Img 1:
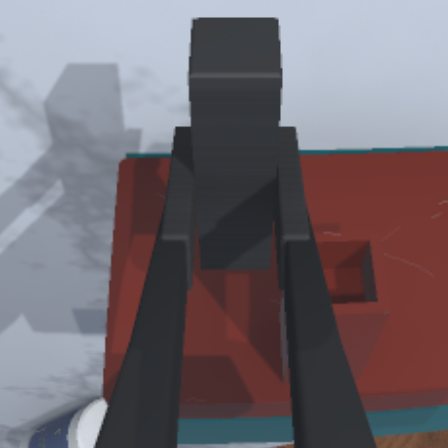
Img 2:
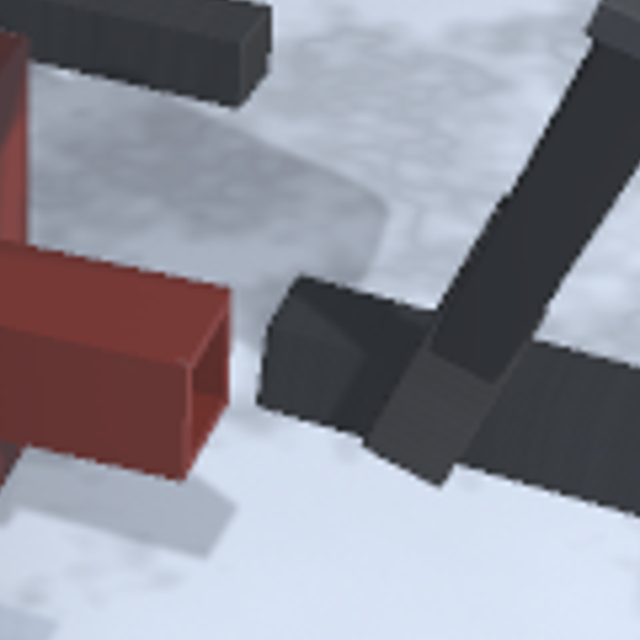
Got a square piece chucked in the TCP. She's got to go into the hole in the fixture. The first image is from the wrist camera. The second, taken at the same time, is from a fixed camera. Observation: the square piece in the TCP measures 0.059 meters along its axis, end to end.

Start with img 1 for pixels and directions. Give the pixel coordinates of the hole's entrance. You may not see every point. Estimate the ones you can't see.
(339, 271)

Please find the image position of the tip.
(235, 242)

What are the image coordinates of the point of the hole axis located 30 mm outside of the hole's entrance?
(357, 201)

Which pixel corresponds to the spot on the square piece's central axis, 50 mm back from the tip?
(235, 83)

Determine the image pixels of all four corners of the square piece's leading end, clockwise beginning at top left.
(205, 217), (265, 217), (267, 268), (203, 268)

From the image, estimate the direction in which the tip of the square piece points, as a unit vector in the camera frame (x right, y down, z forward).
[0.00, 0.71, 0.70]

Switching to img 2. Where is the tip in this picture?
(275, 340)

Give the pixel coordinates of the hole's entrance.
(208, 385)

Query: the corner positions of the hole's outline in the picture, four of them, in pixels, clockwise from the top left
(226, 311), (224, 398), (189, 458), (192, 371)

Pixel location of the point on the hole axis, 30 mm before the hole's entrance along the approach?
(417, 431)

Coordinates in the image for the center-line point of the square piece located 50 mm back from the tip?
(620, 436)

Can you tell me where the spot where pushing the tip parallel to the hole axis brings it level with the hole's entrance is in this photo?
(256, 335)

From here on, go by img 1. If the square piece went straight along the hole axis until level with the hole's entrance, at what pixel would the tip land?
(235, 248)

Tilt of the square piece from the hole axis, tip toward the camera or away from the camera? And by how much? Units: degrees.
Toward, 4°

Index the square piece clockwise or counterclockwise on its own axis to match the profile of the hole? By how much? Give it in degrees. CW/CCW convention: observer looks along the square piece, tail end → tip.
Counterclockwise, 1°

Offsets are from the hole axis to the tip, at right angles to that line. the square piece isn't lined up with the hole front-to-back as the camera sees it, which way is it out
back, away from the camera

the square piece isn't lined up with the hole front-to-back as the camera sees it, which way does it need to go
forward, toward the camera

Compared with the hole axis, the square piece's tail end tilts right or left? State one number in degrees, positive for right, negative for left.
-1
